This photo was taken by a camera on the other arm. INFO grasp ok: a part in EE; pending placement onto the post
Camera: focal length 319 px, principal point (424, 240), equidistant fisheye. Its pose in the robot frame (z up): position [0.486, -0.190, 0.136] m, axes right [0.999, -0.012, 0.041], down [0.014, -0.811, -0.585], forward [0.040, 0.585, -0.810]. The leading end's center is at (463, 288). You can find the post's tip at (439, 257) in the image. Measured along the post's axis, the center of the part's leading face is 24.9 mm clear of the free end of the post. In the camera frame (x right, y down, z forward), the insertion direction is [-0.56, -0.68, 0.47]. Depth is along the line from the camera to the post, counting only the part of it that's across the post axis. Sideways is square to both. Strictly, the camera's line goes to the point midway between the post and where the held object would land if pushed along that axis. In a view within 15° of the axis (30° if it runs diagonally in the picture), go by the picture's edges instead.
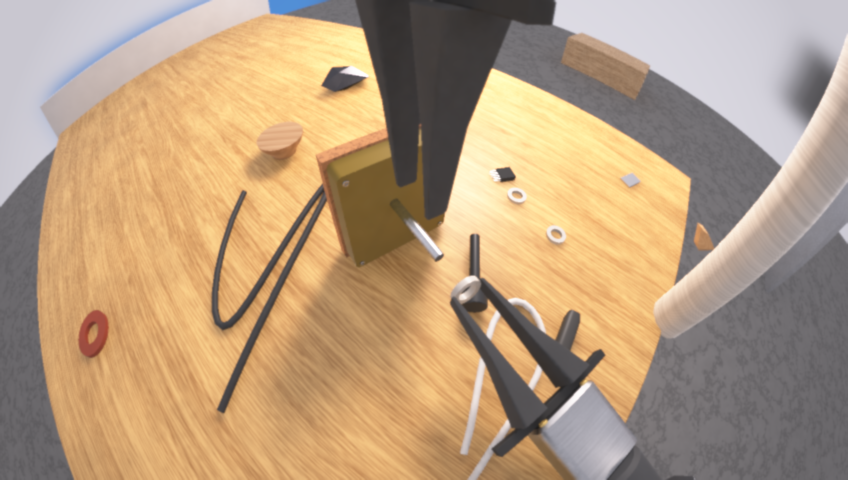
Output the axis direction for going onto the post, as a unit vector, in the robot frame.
[-0.55, 0.83, 0.00]
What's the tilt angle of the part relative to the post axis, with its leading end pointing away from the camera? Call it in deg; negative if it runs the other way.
9
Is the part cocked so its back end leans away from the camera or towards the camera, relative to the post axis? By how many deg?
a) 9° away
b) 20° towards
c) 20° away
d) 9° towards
d
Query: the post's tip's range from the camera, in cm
20.0 cm
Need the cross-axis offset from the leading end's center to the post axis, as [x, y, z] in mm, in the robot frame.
[-0.2, -0.1, 1.3]
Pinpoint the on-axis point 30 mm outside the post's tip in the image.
(468, 293)
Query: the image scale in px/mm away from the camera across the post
0.6
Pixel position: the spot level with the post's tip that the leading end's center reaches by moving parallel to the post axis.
(439, 258)
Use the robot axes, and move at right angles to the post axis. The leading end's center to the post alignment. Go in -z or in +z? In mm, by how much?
+z, 1.3 mm
